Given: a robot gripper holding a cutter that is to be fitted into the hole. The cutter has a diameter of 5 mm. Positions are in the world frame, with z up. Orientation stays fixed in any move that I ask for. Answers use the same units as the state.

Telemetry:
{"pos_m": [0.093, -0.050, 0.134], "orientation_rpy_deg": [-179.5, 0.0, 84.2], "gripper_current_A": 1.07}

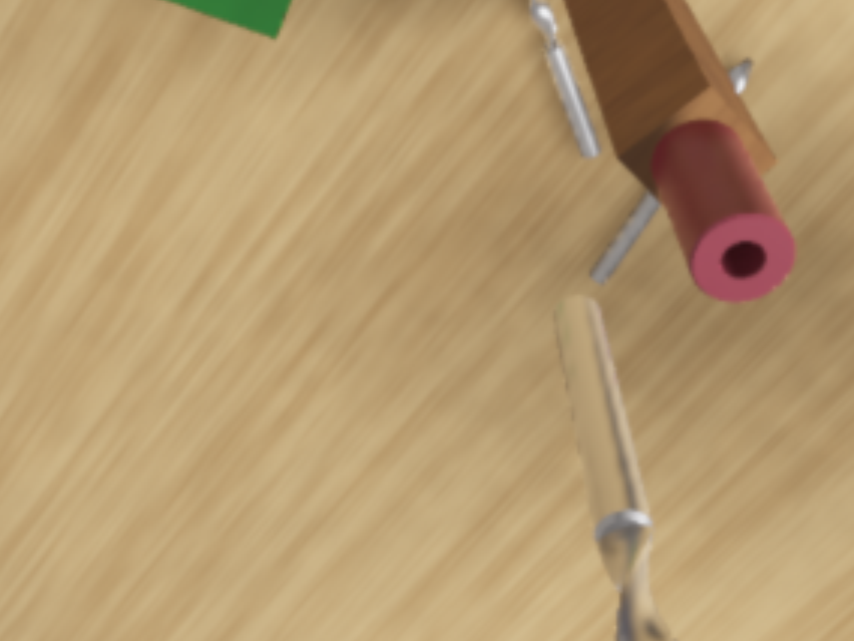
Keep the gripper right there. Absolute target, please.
[0.093, -0.050, 0.134]

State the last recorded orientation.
[-179.5, 0.0, 84.2]
